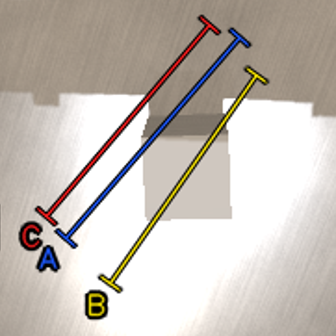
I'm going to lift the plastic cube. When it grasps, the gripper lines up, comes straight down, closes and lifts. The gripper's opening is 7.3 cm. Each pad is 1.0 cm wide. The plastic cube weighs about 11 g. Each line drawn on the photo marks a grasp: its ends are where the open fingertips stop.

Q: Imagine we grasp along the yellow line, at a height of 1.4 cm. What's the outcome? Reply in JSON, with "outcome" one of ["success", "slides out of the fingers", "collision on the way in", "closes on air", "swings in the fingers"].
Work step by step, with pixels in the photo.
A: Open fingertips: (110, 283) and (256, 75)
Way in: clear.
The fingers overlap it by 0.9 cm from their tips.
Width at the pads: 3.1 cm
Once gripped, the pads press on it head-on.
Weight: about 11 g
Center of mass: (187, 164), 0.1 cm horizontally from the middle of where it's gripped
The pads can hold that.
Answer: {"outcome": "success"}
